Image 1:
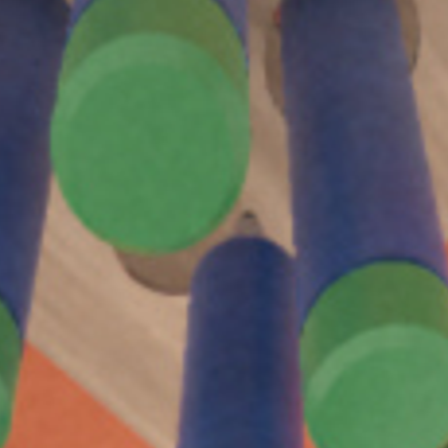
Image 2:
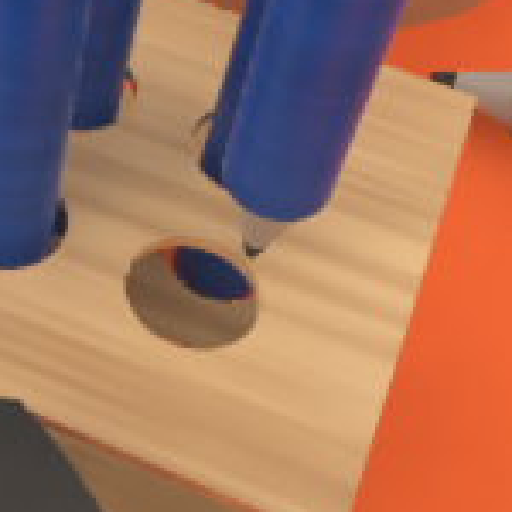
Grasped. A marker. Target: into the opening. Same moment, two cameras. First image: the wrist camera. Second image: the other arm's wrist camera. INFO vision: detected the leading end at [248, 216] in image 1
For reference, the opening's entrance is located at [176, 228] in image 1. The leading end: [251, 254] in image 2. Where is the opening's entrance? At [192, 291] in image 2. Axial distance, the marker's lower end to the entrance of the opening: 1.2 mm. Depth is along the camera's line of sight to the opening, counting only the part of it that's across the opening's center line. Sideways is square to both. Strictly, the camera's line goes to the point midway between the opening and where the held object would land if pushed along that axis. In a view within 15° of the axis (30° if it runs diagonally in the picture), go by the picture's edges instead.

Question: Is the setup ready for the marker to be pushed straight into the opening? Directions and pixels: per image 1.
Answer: Not yet. Shift the marker 0.81 cm left and 0.18 cm away from the camera. Then guide it straight in.
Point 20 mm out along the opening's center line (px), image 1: [172, 330]
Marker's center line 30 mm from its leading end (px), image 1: [242, 385]
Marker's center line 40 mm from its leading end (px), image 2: [331, 14]
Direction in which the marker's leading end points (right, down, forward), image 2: [-0.02, 0.64, 0.77]
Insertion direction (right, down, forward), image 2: [-0.04, 0.67, 0.74]
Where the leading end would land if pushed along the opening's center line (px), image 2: [248, 260]
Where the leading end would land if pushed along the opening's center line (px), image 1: [248, 210]
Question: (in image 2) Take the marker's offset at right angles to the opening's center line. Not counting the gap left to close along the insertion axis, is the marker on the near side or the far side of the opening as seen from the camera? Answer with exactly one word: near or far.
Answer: far
